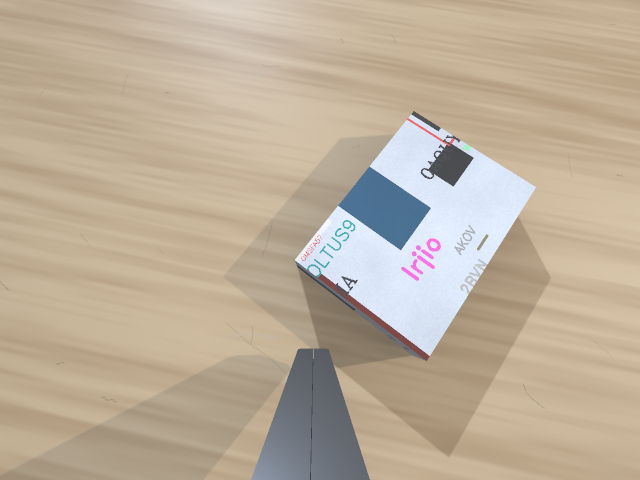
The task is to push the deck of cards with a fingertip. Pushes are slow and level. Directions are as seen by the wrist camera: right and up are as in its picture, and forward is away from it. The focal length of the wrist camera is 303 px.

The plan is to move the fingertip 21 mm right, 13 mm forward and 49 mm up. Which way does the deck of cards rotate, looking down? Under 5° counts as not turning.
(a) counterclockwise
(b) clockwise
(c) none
b

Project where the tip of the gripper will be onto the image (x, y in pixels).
[364, 226]

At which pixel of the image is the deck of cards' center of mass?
[413, 228]

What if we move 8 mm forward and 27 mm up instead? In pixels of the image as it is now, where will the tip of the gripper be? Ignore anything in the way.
[315, 280]

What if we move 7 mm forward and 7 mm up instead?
[313, 330]

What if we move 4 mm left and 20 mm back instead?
[300, 379]

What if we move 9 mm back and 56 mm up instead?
[312, 203]

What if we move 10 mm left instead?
[287, 355]
